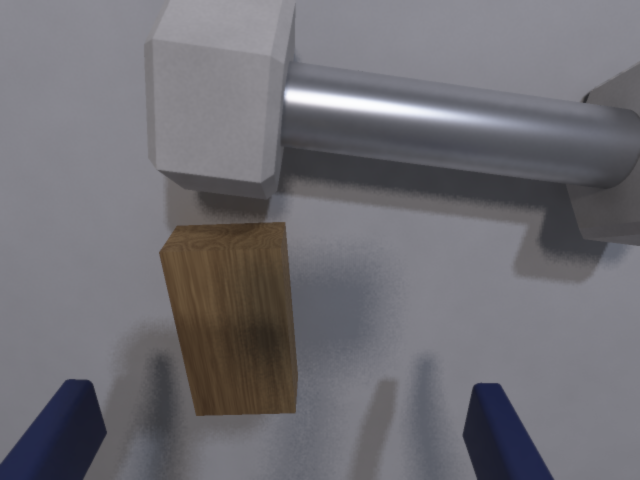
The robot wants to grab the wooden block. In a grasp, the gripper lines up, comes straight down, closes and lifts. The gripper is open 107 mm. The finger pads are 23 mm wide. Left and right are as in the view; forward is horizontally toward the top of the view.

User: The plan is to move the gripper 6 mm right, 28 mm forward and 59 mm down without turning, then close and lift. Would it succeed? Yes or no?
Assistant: No

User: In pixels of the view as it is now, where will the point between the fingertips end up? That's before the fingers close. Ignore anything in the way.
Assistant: (309, 234)
